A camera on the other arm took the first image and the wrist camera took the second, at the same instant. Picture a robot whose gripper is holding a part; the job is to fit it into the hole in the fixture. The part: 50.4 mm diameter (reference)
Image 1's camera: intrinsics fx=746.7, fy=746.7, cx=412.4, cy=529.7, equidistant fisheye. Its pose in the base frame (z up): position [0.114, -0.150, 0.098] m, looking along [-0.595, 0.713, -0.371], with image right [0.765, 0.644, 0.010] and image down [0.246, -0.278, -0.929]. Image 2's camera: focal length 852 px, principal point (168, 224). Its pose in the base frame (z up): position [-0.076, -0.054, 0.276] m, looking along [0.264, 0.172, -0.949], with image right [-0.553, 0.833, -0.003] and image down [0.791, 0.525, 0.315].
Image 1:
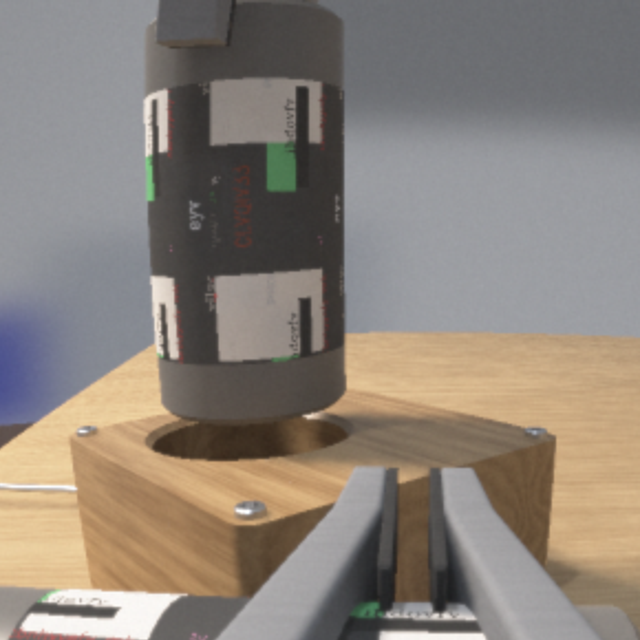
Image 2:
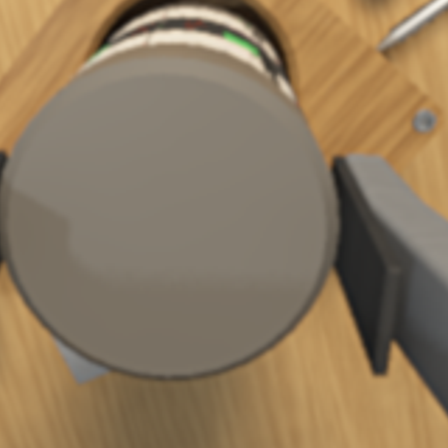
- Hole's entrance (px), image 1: (249, 430)
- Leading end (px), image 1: (254, 400)
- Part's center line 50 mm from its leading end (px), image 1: (245, 215)
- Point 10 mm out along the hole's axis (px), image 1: (247, 395)
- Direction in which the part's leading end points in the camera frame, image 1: [-0.01, 0.91, 0.42]
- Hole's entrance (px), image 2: (190, 90)
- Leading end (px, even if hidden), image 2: (189, 103)
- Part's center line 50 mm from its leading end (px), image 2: (180, 149)
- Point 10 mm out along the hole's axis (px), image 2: (191, 97)
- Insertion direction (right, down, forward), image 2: [0.00, -0.32, 0.95]
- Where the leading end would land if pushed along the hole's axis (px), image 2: (188, 97)
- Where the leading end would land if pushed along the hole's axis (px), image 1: (255, 431)

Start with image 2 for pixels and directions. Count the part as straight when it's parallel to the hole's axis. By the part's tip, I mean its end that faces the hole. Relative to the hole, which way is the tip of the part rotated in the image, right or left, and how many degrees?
Right, 3.1 degrees

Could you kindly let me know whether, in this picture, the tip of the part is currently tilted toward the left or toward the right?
The tip is tilted toward the right.

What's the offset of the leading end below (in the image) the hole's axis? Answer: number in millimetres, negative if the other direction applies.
1.9

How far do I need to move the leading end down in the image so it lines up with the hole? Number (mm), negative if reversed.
-1.9

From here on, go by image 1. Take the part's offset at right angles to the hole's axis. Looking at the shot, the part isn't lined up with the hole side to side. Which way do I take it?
Left

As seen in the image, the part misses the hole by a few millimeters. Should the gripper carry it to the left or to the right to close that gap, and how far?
To the left, 1.7 mm
